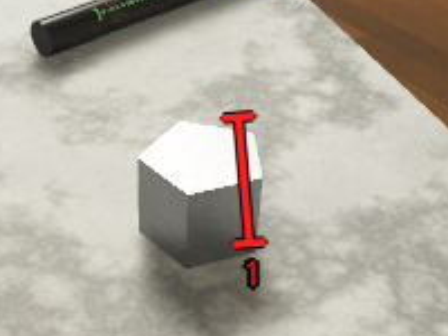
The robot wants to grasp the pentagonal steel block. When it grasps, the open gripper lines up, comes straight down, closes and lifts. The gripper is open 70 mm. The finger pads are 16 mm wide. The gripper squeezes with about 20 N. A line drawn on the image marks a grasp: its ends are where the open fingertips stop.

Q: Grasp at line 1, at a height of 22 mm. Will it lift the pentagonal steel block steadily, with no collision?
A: Yes
